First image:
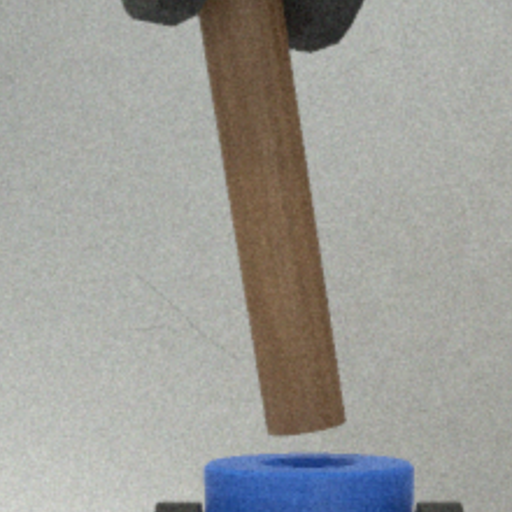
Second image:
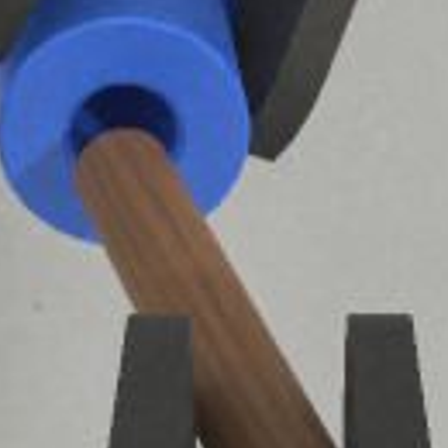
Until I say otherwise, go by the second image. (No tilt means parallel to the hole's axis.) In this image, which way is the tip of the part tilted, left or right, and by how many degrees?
Left, 10 degrees

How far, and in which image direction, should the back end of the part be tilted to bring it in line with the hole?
10° to the left

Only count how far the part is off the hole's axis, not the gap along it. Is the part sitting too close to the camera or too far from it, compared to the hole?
Too far
